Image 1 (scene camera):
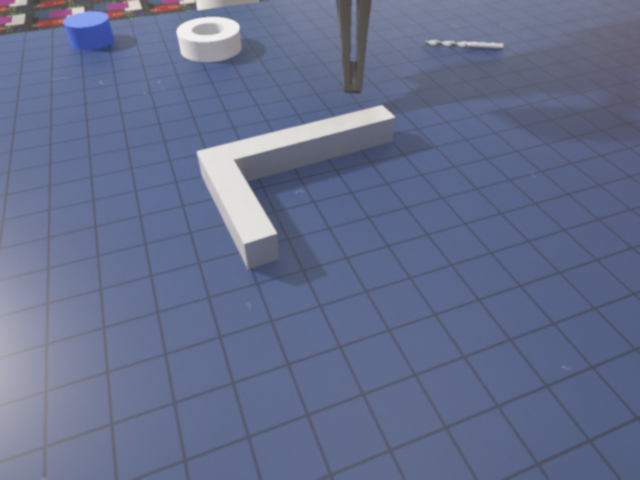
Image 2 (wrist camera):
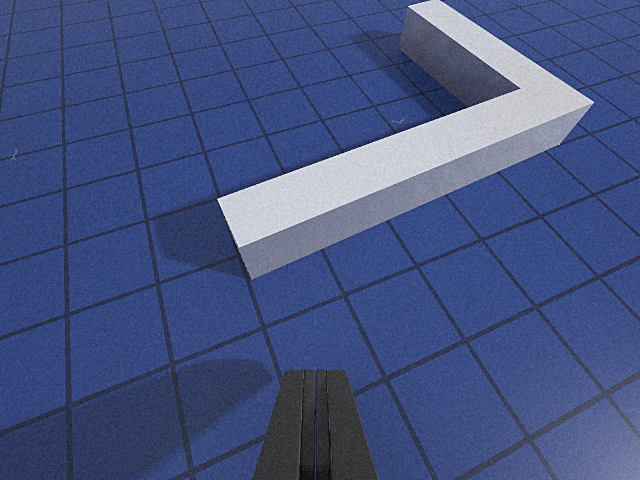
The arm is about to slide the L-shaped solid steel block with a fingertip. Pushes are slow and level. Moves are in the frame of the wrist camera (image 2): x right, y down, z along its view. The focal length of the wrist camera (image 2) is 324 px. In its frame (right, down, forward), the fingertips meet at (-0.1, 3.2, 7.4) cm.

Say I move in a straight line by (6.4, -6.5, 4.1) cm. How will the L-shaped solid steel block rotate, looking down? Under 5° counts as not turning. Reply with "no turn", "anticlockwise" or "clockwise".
no turn

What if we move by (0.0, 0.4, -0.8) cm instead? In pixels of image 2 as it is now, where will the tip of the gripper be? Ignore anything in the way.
(314, 413)

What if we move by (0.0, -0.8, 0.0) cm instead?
(315, 341)
